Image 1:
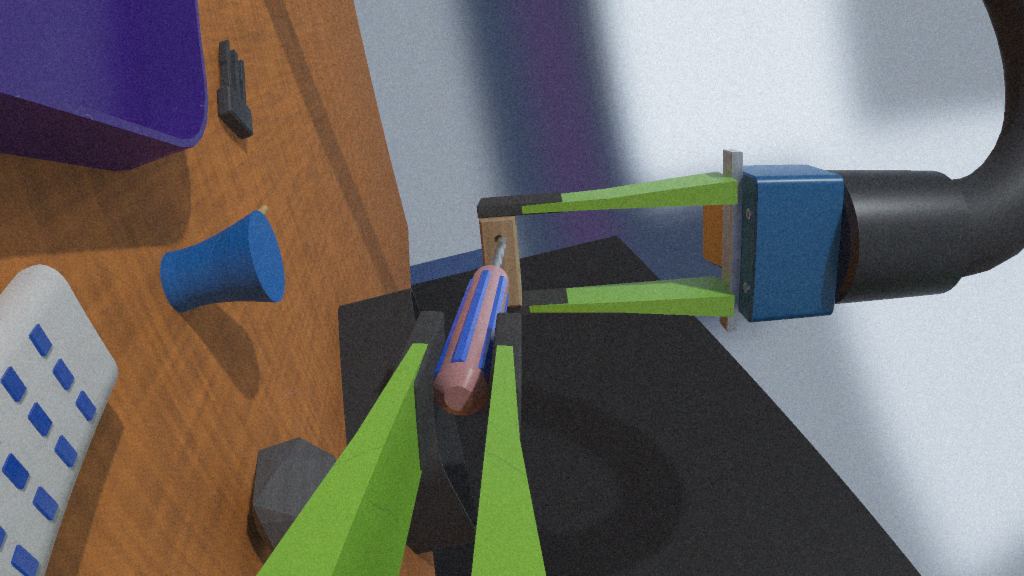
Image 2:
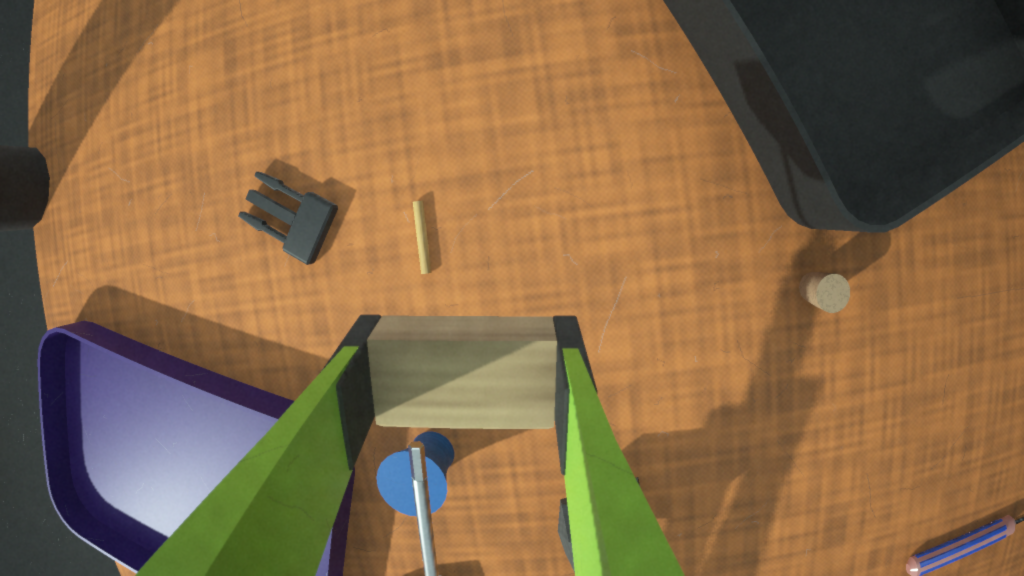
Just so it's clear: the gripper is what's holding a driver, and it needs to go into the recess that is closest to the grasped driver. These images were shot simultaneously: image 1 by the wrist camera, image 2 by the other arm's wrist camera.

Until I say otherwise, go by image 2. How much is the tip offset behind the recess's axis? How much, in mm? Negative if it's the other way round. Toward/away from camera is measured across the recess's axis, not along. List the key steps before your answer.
Image 2: tip at (415, 444), recess at (421, 414)
Image 1: tip at (502, 240), recess at (499, 240)
Let g be the gap along the axis, d the offset away from image 2's camera, and s the offset to the right in image 2
s ≈ -1.9 mm
In image 2 it looks 7.4 mm out along the axis: 0.87 g - 0.49 d = 7.4
In image 1 it looks 1.4 mm across the axis (right is positive): -1.0 d + 0.04 s = 1.4
Solving: g = 7.7 mm, d = -1.5 mm
Answer: -1.5
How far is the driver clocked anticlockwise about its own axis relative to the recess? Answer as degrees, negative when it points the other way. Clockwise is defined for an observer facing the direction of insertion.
-5
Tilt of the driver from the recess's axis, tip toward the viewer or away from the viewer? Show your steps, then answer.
Tip at (415, 444)
30 mm back along its center line: (426, 533)
If it were straight, that would be at (425, 536)
The difference has a component of 2.7 px away from the viewer
At about 2.38 px/mm, that's 2.7 / 2.38 = 1.1 mm
Its rear end leans asin(1.1 / 30) = 2° that way, so its tip points toward the viewer
Answer: toward
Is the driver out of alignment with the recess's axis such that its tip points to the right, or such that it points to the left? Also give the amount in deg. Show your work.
Tip at (415, 444)
30 mm back along its center line: (426, 533)
If it were straight, that would be at (425, 536)
The difference has a component of 1.0 px to the right
At about 3.68 px/mm, that's 1.0 / 3.68 = 0.3 mm
Its rear end leans asin(0.3 / 30) = 1° that way, so its tip points to the left
Answer: left, 1°
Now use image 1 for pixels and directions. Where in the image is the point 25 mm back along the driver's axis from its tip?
(497, 257)
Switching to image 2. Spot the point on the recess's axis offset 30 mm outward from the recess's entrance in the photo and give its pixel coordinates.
(429, 510)
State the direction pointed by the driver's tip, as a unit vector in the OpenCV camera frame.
[0.00, -0.95, -0.32]
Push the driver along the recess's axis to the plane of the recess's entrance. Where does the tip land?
(413, 417)
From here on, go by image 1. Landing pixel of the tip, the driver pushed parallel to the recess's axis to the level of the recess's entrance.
(503, 236)
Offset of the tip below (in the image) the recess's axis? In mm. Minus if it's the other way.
-1.7
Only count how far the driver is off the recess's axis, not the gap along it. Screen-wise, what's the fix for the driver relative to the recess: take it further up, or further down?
Take it further down on the screen.
